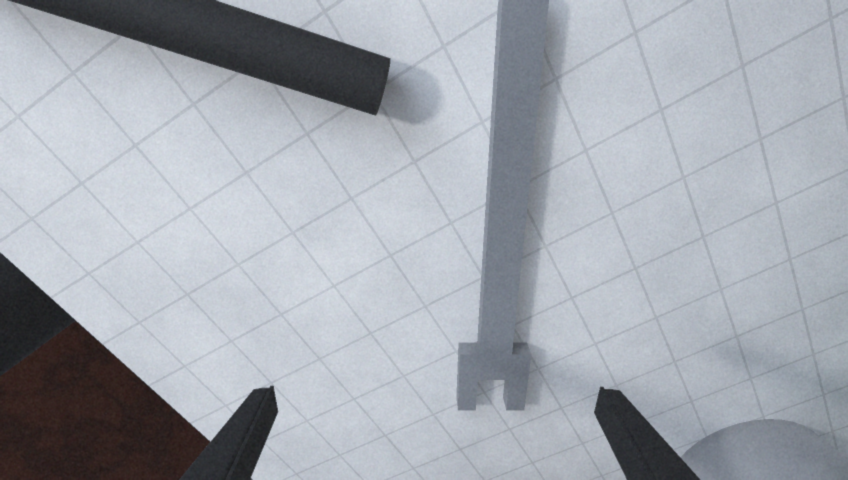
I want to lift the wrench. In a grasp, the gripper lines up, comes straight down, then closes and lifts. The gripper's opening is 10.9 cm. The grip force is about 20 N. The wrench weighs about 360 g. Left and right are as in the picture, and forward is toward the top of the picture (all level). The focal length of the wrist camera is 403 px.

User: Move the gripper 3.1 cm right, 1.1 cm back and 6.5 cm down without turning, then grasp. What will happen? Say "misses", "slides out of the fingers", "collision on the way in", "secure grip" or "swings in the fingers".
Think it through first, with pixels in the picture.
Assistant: Open fingertips: (384, 316) and (602, 317)
Their height above the table: 2.0 cm
Way in: clear.
Between the pads: nothing. They close 1.0 cm short of it.
Answer: misses

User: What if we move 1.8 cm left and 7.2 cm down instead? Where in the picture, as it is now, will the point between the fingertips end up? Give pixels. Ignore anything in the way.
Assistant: (395, 290)
